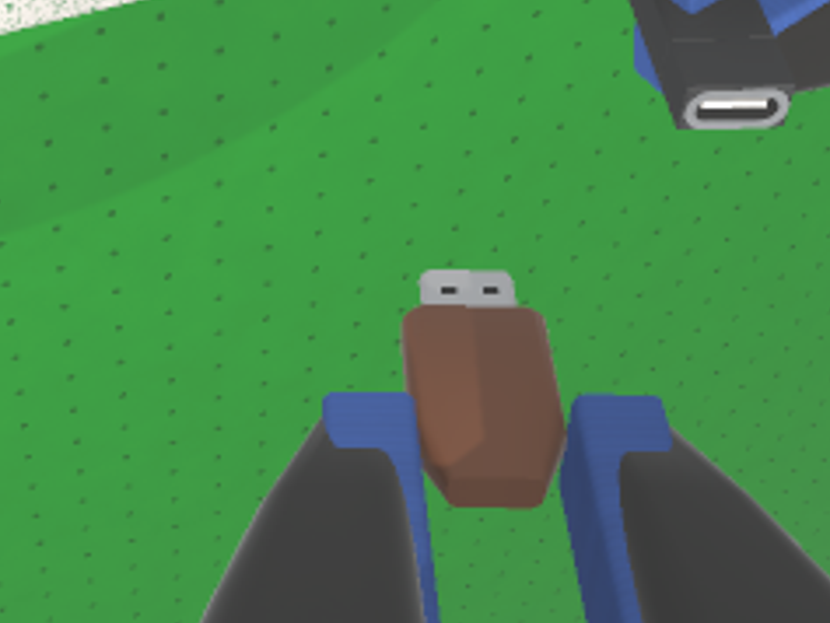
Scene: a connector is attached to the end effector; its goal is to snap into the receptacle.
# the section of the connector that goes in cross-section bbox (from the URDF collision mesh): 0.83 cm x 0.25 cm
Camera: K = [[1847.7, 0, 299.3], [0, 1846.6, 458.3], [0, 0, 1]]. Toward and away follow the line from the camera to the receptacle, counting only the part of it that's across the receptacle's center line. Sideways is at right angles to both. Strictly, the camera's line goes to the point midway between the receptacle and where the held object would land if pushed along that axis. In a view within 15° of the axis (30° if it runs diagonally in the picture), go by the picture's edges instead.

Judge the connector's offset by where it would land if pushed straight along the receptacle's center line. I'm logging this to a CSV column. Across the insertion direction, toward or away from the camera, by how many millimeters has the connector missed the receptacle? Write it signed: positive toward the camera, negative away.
13.6
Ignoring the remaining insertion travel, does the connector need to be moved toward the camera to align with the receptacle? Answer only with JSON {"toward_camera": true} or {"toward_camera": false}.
{"toward_camera": false}
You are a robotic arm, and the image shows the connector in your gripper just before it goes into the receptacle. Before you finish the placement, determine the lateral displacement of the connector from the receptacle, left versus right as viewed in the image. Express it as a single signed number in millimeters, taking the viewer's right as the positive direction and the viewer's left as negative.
-28.6 mm
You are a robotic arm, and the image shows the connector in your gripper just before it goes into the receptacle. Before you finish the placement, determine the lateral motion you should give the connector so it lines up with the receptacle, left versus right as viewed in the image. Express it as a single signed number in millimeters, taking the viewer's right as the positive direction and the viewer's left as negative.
+28.6 mm
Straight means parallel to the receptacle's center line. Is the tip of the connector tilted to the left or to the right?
The tip is tilted to the right.
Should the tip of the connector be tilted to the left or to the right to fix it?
The tip should be tilted to the left.
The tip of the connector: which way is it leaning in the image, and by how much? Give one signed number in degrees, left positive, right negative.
-1.8°
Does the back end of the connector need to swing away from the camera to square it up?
Yes
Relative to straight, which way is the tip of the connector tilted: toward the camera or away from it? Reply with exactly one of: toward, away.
away
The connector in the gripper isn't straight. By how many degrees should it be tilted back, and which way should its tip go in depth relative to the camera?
9.0°, tip toward the camera
